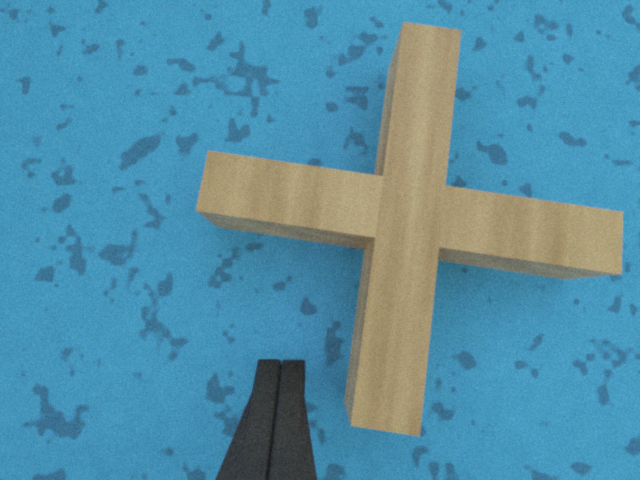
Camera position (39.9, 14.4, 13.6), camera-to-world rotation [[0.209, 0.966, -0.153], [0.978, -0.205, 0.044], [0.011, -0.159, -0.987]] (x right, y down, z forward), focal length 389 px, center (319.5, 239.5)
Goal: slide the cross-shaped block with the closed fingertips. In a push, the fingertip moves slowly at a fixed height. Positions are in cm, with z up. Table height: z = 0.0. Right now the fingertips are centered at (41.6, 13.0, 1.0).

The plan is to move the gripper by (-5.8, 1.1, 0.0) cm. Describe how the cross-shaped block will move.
It slides, and turns clockwise by about 15° (seen from above).
